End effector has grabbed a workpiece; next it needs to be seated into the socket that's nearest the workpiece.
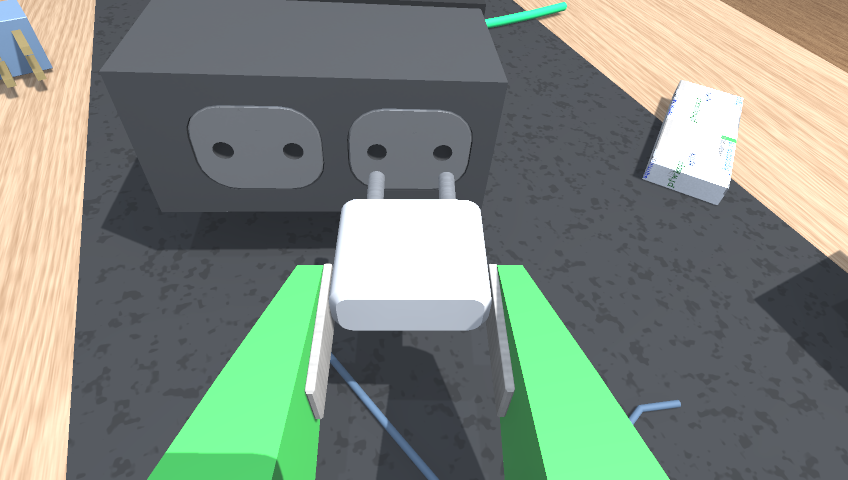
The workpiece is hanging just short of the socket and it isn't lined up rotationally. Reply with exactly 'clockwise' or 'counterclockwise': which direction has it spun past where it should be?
counterclockwise

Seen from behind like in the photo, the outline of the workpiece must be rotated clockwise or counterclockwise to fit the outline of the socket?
clockwise

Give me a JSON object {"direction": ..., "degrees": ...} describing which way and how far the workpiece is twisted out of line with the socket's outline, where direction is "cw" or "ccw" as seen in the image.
{"direction": "ccw", "degrees": 3}

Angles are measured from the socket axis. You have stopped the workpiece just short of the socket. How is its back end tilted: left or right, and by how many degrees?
Left, 4°

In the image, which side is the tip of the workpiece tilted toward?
Right
